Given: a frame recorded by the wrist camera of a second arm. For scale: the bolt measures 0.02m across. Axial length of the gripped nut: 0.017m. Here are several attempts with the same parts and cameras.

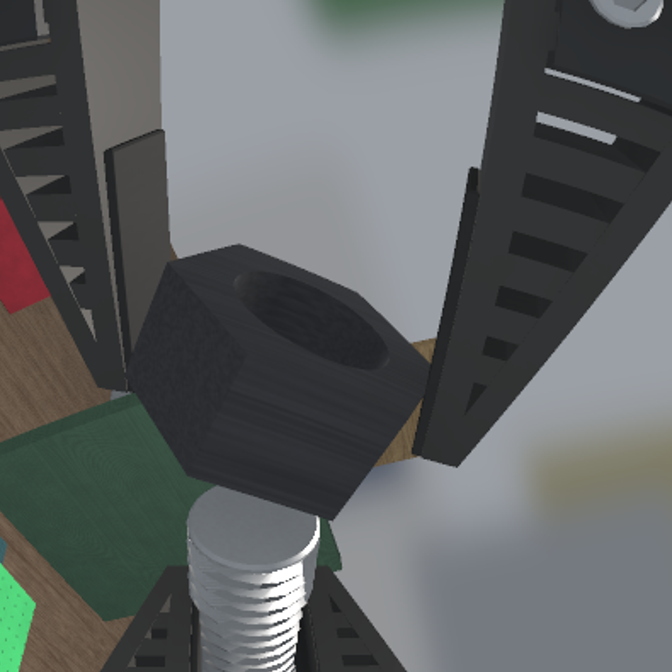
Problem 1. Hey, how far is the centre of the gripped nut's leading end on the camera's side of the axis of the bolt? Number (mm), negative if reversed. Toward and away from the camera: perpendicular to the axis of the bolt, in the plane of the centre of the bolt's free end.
-4.3

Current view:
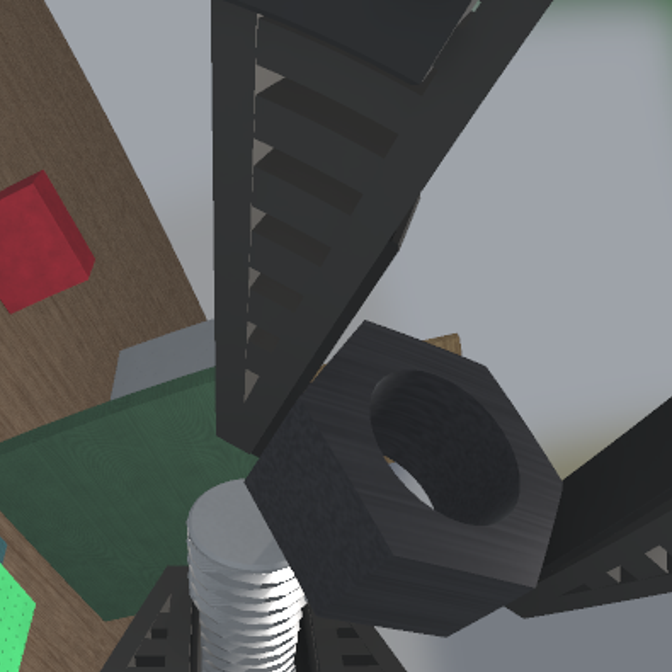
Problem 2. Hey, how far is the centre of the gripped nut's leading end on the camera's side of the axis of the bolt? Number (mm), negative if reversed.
3.2
